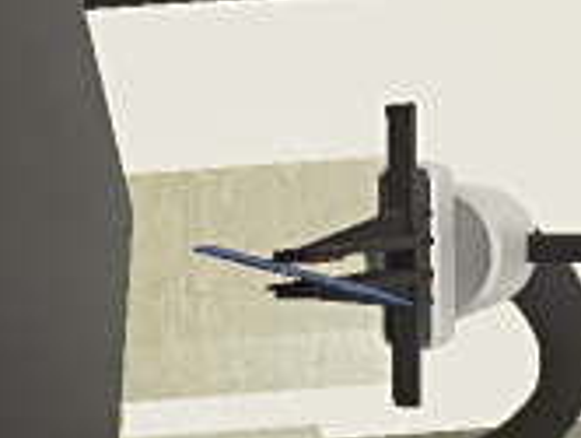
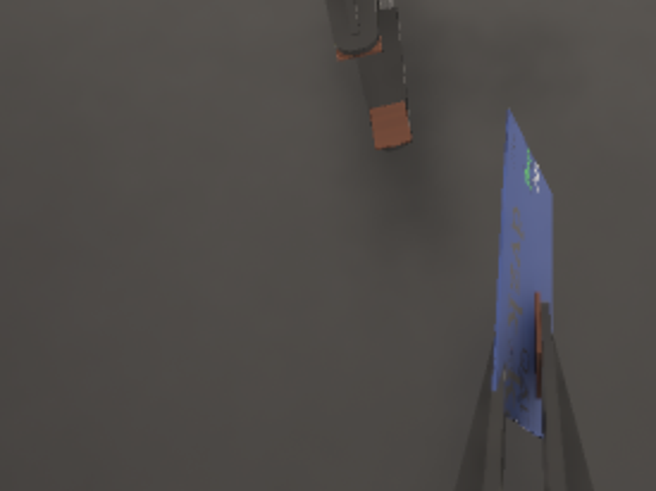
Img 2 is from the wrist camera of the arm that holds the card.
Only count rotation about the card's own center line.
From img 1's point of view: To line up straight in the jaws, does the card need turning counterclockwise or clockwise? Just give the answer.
Counterclockwise
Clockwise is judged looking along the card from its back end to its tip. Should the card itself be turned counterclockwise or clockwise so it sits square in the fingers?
Clockwise
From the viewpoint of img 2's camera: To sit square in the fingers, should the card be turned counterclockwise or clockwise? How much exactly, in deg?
17 degrees clockwise
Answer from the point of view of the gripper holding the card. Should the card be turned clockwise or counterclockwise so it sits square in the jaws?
Clockwise
